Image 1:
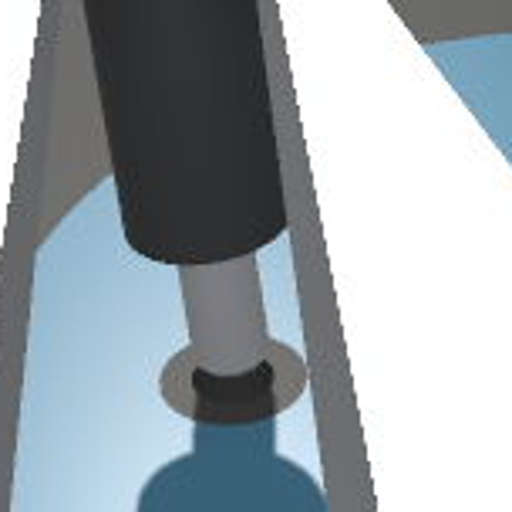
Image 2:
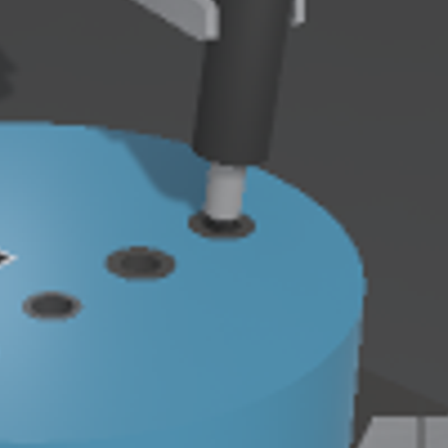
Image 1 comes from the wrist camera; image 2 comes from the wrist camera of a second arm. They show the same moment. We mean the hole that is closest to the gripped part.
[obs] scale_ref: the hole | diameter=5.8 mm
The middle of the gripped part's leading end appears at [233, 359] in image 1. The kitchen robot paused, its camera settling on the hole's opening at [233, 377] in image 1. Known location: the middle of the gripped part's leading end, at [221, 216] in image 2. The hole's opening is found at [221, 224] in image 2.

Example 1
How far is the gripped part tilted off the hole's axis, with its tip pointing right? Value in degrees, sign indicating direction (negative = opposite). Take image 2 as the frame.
-4.0

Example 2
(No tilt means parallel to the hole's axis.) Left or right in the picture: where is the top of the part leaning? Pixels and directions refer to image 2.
Right

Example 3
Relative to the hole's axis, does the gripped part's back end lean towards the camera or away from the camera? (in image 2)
away

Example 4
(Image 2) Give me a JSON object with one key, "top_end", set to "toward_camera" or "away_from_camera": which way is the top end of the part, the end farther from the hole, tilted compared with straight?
{"top_end": "away_from_camera"}

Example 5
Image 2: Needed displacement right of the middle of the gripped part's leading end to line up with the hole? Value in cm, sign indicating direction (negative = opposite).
0.01
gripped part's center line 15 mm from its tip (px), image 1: [200, 163]
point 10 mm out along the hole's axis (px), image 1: [222, 247]
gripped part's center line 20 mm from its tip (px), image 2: [238, 95]
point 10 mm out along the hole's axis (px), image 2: [225, 165]
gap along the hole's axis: 0.14 cm
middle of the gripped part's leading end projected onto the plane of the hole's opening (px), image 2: [220, 224]
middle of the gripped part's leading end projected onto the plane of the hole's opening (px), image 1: [234, 377]
